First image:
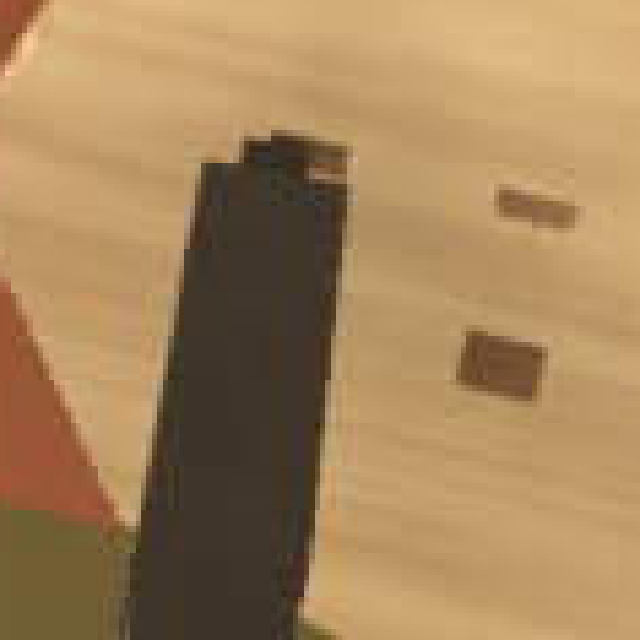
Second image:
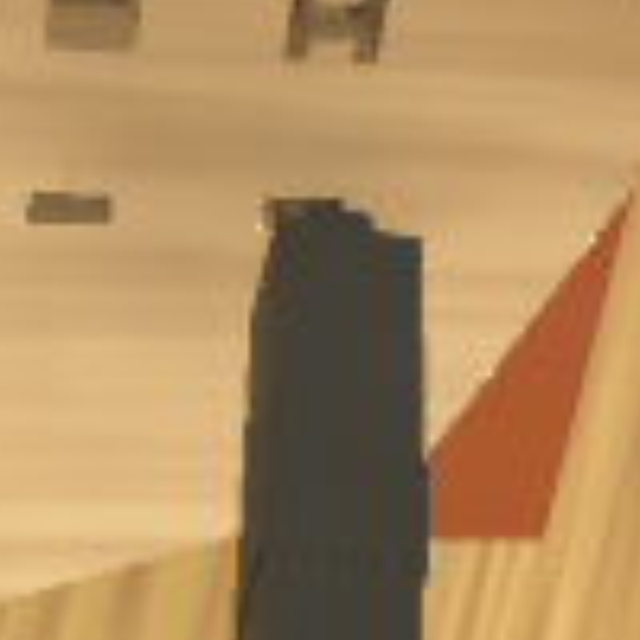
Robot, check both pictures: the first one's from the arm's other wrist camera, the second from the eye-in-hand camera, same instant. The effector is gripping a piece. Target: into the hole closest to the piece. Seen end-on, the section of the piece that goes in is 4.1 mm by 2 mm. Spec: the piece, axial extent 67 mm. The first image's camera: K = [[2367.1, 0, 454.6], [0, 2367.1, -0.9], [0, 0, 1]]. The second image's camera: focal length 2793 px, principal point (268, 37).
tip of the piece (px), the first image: (275, 153)
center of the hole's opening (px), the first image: (309, 155)
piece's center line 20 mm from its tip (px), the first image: (239, 408)
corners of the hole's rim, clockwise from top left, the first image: (274, 130), (349, 148), (345, 179), (270, 161)
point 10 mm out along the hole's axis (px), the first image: (267, 268)
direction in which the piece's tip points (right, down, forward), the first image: [0.04, -0.63, 0.77]
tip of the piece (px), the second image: (336, 220)
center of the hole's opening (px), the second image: (302, 215)
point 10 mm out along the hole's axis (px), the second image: (326, 323)
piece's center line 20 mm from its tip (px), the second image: (332, 440)
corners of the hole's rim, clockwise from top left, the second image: (266, 197), (343, 200), (337, 233), (261, 231)
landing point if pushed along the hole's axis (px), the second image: (335, 215)
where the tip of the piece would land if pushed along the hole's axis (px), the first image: (277, 148)

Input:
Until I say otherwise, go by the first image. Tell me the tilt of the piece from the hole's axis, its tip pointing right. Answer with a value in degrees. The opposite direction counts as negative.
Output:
-9.2

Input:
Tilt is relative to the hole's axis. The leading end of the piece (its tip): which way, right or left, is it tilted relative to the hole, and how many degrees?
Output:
Left, 9.2°

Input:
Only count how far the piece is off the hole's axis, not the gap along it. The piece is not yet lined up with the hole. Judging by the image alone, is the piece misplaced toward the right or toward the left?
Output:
Toward the left

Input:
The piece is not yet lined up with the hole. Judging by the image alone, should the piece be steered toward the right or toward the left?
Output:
Toward the right

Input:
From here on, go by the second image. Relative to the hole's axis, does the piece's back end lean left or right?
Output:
left

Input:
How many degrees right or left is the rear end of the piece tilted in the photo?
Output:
8.6° left.
